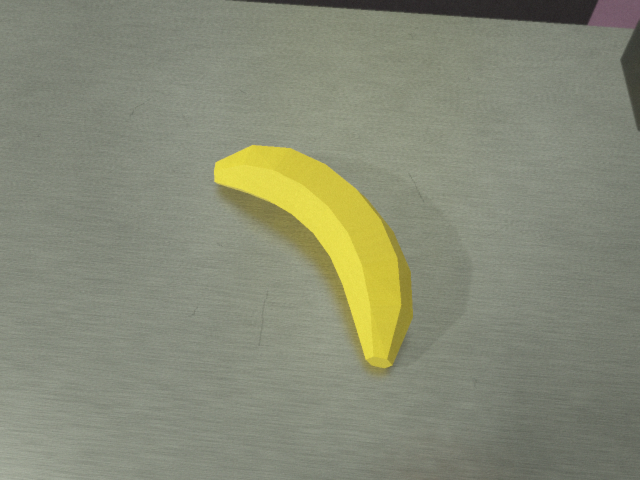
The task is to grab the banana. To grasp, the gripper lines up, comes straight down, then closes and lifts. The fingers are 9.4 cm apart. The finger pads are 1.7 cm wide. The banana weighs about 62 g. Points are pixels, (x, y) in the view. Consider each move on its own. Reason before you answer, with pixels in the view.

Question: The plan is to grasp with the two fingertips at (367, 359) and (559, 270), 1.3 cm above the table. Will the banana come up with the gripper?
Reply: Way in: clear.
The fingers overlap it by 0.5 cm from their tips.
They meet a corner or a slope.
That's too steep for friction to hold.
Answer: No

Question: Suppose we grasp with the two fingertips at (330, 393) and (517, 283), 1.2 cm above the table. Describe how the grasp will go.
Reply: Way in: clear.
The fingers overlap it by 0.4 cm from their tips.
They meet a corner or a slope.
That's too steep for friction to hold.
Answer: It slips out of the fingers as they lift.
